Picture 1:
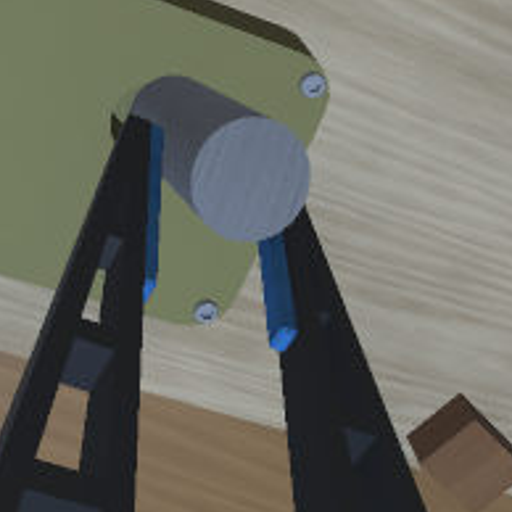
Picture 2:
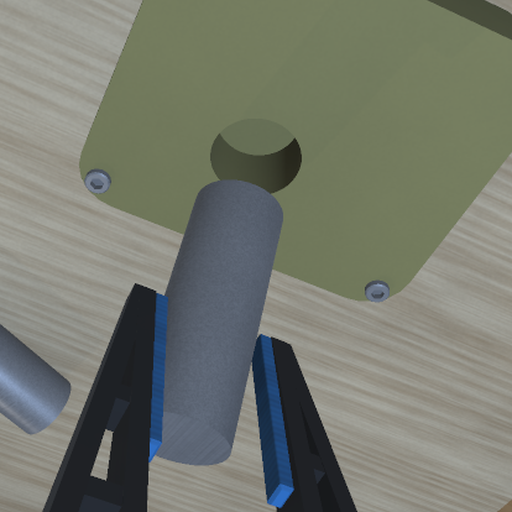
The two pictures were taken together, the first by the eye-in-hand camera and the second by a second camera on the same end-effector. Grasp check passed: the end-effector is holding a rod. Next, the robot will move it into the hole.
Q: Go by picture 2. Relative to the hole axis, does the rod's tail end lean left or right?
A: Left

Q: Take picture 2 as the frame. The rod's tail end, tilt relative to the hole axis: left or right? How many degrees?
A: 8° left

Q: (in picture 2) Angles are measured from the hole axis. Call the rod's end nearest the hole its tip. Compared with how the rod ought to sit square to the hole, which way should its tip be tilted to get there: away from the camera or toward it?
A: Away from the camera

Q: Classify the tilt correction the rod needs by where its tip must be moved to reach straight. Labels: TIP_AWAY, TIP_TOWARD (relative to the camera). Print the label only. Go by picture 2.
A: TIP_AWAY

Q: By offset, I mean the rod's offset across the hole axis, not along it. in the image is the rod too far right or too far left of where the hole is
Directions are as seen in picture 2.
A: too far left

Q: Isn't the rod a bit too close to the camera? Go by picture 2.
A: No

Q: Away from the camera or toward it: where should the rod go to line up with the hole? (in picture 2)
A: Toward it

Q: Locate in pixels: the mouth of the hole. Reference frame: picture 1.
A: (155, 123)

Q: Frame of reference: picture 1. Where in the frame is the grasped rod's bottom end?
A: (172, 120)

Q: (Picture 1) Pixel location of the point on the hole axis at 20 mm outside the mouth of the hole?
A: (162, 167)

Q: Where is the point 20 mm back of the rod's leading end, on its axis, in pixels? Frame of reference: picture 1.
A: (199, 139)

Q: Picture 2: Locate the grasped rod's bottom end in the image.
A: (239, 210)

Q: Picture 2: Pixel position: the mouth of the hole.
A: (255, 158)

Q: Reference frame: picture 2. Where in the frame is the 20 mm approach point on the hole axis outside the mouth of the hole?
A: (252, 215)

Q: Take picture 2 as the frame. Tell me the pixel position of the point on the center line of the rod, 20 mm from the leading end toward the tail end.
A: (216, 292)

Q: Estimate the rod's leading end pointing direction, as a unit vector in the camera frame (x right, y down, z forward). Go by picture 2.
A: [0.22, -0.72, 0.66]

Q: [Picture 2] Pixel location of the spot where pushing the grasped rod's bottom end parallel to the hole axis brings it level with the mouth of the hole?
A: (241, 179)

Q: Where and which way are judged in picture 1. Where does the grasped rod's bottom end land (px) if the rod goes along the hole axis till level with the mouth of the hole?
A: (168, 98)
